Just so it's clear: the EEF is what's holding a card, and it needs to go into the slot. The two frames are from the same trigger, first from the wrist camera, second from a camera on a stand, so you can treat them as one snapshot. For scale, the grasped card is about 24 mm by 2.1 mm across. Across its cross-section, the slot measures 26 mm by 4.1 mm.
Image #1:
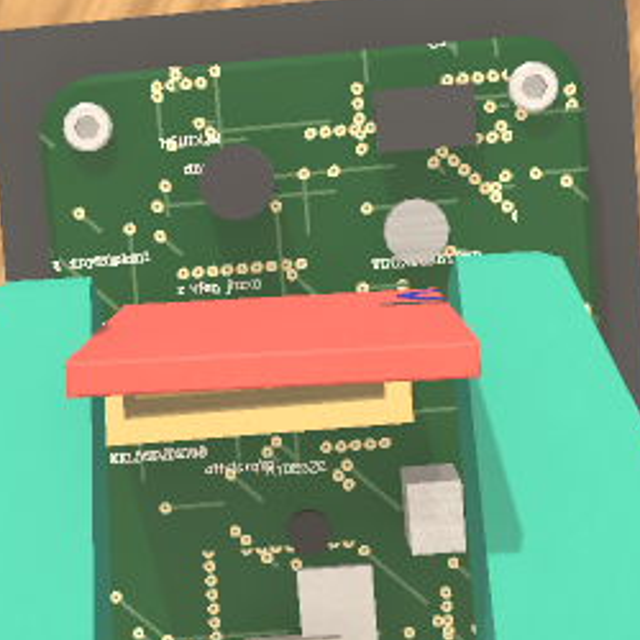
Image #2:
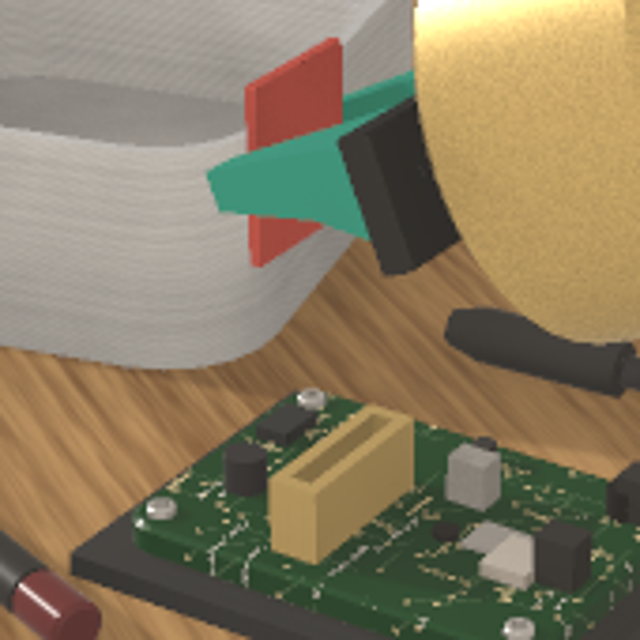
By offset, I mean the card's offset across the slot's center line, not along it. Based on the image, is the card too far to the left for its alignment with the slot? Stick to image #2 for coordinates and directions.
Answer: Yes
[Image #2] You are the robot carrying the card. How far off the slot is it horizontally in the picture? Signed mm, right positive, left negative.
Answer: -7.3 mm
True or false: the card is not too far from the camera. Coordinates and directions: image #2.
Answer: False
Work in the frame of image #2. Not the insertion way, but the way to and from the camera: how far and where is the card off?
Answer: 9.2 mm too far from the camera
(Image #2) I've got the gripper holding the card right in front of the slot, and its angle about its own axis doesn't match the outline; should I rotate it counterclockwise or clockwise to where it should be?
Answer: Rotate it 2° counterclockwise.
